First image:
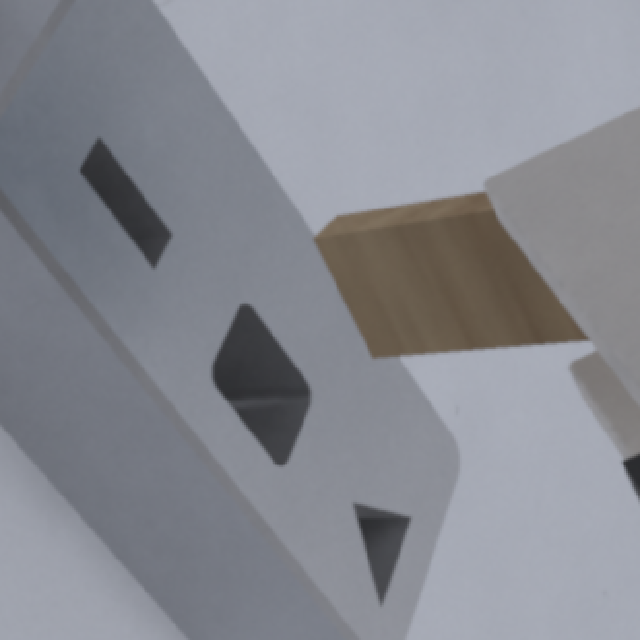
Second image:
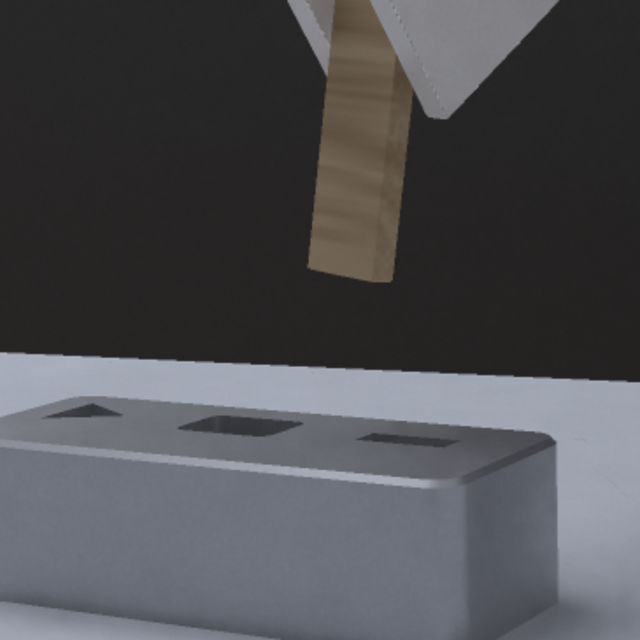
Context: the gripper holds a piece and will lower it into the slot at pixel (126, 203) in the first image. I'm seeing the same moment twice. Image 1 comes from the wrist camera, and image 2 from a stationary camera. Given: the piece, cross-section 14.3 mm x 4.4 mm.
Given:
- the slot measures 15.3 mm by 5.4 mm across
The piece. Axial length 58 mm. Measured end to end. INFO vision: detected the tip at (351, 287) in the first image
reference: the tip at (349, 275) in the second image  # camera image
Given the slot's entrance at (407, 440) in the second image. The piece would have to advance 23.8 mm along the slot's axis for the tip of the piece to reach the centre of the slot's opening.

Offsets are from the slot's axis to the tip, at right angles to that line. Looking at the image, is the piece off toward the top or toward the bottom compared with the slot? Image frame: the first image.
It's off toward the bottom of the image.
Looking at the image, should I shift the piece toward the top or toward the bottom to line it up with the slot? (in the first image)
Shift it toward the top of the image.
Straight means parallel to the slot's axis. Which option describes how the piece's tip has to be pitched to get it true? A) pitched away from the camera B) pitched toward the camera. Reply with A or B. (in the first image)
B
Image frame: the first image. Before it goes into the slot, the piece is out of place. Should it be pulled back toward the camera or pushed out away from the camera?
Pulled back
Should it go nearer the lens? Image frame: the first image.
Yes
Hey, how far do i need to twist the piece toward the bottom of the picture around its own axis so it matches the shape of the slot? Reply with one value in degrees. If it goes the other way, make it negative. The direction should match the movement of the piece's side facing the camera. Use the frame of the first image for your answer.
16
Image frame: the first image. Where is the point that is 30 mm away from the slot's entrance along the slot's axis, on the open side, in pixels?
(362, 160)
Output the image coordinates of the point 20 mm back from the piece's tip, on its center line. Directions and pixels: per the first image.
(516, 267)
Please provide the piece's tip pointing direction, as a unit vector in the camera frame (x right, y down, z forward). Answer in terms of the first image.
[-0.65, 0.14, 0.75]
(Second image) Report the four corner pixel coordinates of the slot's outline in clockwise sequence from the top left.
(354, 439), (373, 433), (461, 440), (443, 447)
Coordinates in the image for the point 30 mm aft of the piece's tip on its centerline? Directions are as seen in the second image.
(370, 77)
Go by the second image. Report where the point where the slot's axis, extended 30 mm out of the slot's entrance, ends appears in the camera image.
(401, 241)
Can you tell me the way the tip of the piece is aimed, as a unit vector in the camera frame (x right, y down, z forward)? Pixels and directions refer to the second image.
[-0.12, 0.98, 0.18]
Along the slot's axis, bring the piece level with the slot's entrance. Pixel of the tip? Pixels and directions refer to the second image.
(355, 428)
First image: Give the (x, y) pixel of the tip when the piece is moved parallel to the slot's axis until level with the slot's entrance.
(168, 311)
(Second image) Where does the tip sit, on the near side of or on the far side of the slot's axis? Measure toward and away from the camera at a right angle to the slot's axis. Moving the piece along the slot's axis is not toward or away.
far side
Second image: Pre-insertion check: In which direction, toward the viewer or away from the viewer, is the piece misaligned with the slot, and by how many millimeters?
Away from the viewer, 10.3 mm
